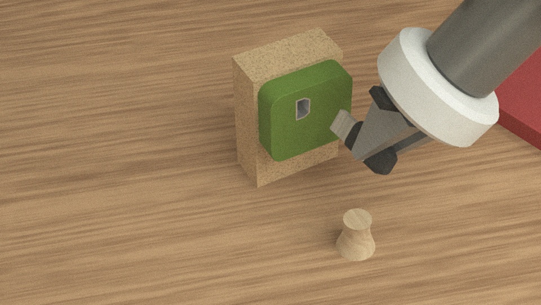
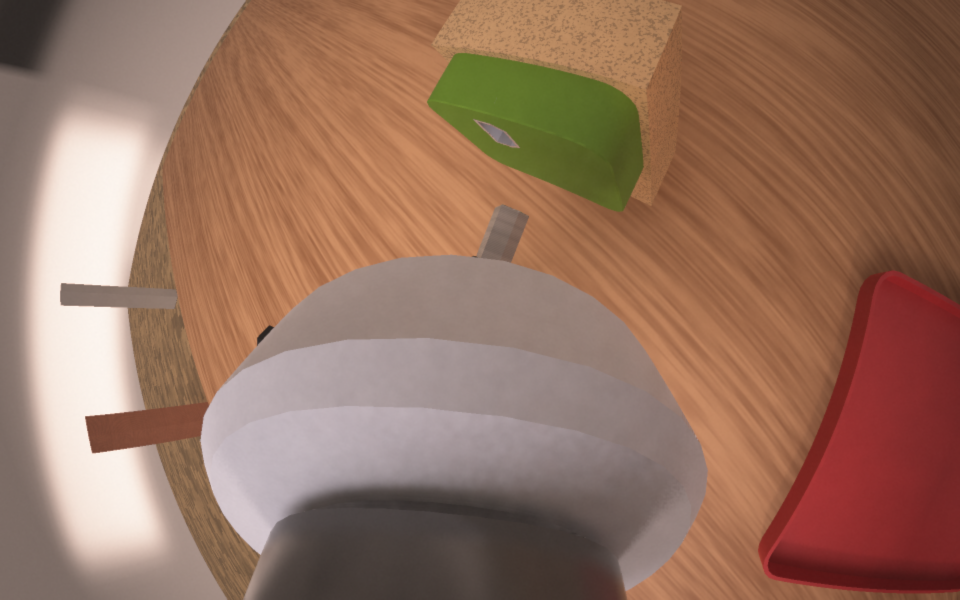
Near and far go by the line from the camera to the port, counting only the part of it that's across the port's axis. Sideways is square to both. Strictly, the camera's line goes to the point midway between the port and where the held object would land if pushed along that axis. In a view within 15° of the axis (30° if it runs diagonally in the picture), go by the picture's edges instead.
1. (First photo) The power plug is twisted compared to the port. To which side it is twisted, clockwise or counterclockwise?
Clockwise
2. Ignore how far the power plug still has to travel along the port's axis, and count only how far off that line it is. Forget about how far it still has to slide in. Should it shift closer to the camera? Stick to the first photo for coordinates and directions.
Yes
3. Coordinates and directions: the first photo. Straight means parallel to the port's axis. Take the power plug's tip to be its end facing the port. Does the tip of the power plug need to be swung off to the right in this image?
Yes.
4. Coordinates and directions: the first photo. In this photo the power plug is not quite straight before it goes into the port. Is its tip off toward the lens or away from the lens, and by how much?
Toward the lens, 3°
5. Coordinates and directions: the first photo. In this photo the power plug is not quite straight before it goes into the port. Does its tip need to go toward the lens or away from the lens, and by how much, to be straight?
Away from the lens, 3°
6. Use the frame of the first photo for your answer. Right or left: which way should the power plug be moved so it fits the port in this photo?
left
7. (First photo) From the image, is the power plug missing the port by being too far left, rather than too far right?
No
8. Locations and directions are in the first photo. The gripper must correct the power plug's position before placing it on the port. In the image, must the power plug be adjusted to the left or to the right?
To the left
